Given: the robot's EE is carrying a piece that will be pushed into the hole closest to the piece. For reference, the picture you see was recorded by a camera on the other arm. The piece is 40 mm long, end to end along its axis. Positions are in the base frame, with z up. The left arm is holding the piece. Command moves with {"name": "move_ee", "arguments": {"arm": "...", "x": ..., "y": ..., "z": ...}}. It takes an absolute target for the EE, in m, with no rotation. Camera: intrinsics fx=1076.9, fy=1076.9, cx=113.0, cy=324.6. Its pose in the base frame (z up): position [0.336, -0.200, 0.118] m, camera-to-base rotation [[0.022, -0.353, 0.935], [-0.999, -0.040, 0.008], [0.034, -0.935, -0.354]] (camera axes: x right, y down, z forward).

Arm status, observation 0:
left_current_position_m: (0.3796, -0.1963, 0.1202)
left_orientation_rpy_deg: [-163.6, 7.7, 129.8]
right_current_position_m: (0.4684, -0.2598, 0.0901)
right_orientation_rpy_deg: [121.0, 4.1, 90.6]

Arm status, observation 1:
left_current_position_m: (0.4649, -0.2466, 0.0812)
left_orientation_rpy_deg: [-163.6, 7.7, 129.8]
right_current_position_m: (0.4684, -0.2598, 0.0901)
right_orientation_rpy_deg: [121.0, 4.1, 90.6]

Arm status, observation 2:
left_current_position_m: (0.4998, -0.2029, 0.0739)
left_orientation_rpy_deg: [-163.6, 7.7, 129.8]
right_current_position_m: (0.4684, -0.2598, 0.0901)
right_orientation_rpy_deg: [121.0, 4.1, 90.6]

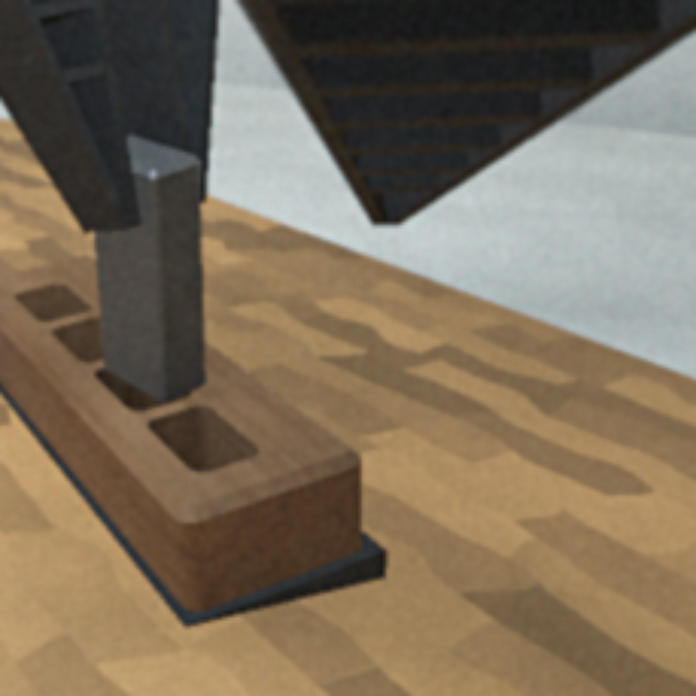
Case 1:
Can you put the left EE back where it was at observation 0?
{"name": "move_ee", "arguments": {"arm": "left", "x": 0.3796, "y": -0.1963, "z": 0.1202}}
